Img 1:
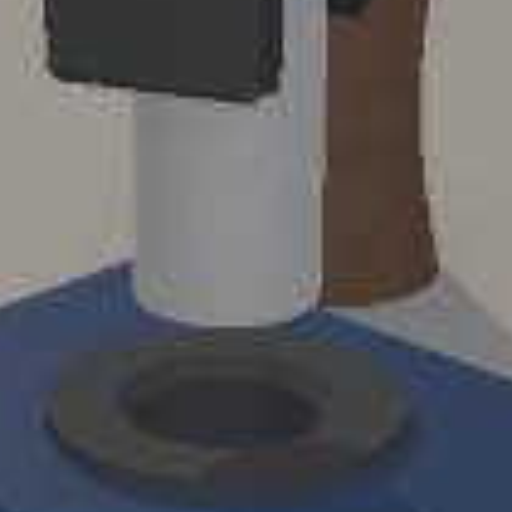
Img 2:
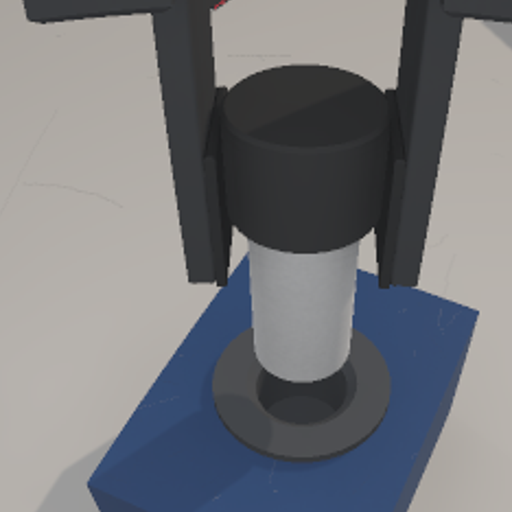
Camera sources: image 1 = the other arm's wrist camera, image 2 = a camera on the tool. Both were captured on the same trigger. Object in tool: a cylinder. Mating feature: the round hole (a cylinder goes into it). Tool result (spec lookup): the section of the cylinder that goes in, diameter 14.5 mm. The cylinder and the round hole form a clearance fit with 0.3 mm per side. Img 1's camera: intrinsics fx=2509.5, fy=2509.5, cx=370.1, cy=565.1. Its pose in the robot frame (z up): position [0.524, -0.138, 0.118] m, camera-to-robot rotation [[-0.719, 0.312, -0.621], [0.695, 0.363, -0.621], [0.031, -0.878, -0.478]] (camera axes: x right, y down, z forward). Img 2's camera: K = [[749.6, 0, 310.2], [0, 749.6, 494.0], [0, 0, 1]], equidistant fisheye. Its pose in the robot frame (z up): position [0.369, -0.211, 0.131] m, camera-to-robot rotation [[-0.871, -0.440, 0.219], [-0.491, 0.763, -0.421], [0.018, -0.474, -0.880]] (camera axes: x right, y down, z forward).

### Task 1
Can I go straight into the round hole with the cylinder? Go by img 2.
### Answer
Yes. It's lined up and straight, so guide it straight in.
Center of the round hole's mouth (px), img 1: (227, 399)
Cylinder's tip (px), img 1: (227, 290)
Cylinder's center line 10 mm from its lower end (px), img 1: (228, 168)
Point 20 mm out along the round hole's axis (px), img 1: (228, 158)
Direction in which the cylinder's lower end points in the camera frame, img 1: [-0.03, 0.88, 0.48]
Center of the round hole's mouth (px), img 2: (301, 380)
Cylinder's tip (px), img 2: (302, 344)
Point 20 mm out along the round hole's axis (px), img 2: (302, 295)
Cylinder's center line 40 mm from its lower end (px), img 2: (305, 121)
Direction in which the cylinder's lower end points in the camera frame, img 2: [-0.02, 0.47, 0.88]
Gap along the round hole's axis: 9 mm
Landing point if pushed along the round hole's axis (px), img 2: (301, 380)
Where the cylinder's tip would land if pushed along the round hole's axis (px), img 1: (227, 399)
